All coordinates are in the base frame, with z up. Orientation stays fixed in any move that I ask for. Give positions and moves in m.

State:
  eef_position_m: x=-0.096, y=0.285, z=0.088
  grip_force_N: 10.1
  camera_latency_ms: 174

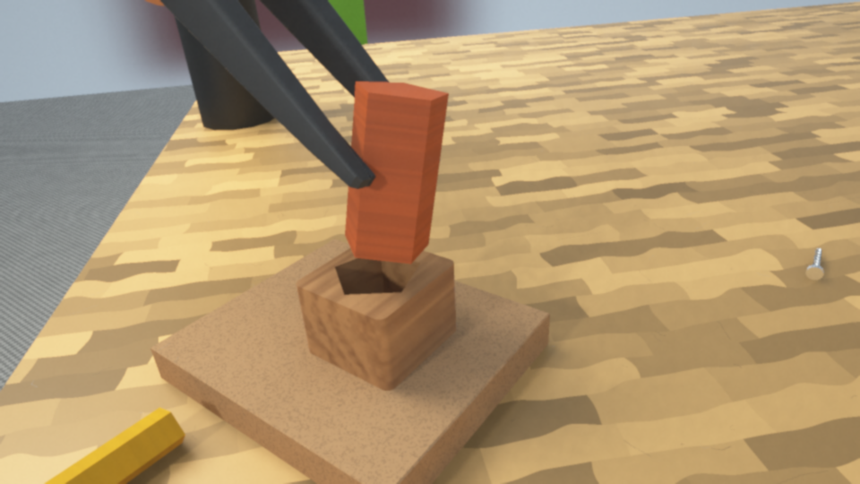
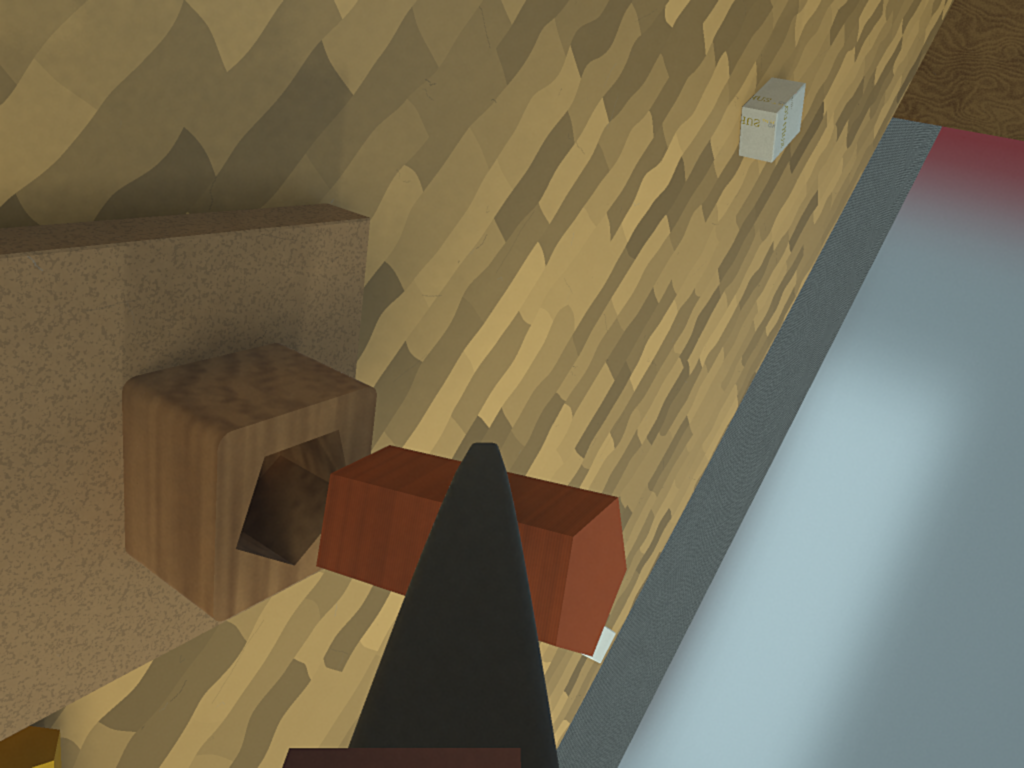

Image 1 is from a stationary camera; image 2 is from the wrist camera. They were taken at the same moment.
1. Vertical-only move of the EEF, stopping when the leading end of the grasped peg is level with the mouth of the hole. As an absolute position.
x=-0.096, y=0.285, z=0.075
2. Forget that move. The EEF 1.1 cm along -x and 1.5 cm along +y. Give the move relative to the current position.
x=-0.011, y=0.015, z=0.000
